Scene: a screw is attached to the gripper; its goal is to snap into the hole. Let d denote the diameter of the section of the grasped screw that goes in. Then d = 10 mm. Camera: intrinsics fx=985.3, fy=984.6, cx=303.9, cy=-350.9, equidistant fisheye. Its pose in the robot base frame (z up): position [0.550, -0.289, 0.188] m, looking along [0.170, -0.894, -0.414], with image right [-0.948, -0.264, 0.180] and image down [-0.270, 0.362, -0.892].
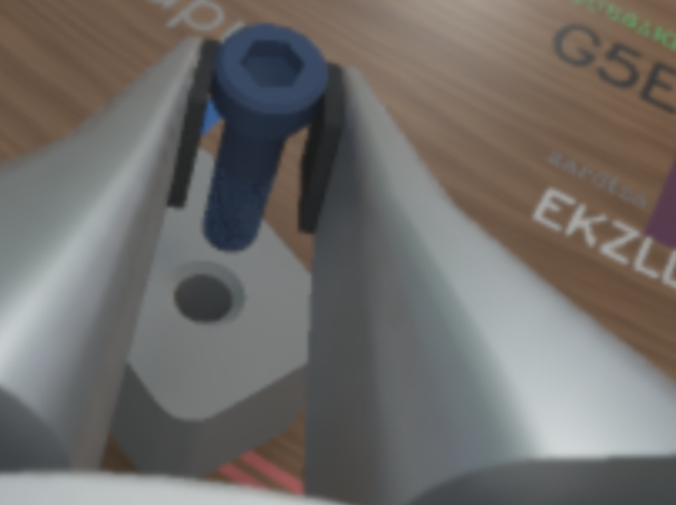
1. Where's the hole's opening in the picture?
(204, 293)

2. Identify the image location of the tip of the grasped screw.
(229, 229)

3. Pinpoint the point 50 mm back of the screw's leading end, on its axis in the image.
(269, 74)

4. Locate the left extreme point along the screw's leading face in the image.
(202, 222)

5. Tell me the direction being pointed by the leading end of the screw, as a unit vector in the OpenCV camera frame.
[-0.17, 0.85, 0.49]

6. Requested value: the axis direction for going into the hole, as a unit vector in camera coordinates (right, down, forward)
[-0.18, 0.89, 0.41]

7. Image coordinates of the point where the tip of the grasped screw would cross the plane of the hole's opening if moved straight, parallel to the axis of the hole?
(221, 261)

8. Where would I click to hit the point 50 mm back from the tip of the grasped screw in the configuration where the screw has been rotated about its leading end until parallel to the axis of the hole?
(275, 51)

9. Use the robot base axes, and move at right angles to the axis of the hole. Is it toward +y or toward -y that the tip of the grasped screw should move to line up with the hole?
+y

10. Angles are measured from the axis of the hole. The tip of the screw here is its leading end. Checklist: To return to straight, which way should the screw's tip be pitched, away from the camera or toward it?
The tip should be pitched 5° toward the camera.

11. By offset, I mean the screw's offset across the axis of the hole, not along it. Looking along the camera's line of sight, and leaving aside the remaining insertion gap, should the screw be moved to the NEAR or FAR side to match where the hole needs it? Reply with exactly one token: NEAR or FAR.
NEAR

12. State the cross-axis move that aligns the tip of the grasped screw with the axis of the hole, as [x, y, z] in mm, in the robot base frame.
[0.5, 8.0, 0.0]

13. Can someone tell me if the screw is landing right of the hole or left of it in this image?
It's landing right of it.

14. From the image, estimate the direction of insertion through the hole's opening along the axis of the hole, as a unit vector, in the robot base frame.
[0.00, 0.00, -1.00]

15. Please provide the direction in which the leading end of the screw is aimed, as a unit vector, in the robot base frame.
[0.01, -0.09, -1.00]

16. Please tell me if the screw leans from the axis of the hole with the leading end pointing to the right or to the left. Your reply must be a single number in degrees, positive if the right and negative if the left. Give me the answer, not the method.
0
